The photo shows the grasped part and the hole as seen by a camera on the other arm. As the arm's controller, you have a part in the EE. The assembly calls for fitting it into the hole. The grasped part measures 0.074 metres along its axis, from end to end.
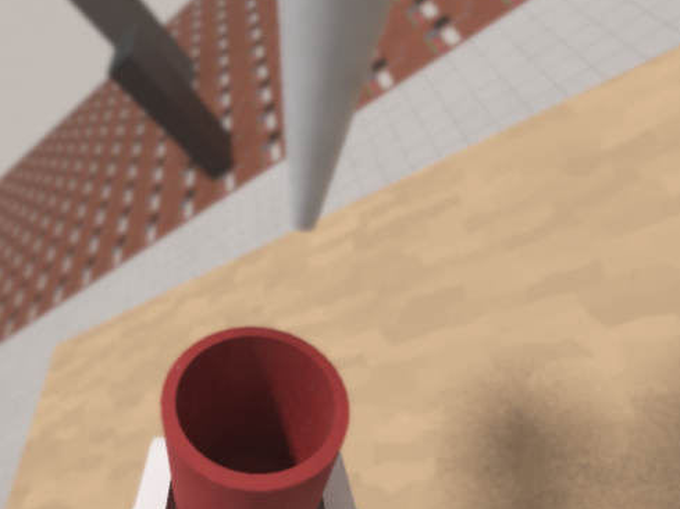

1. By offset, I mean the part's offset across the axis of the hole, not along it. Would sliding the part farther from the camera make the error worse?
Yes
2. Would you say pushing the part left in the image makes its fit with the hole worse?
No
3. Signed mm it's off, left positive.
-2.4 mm
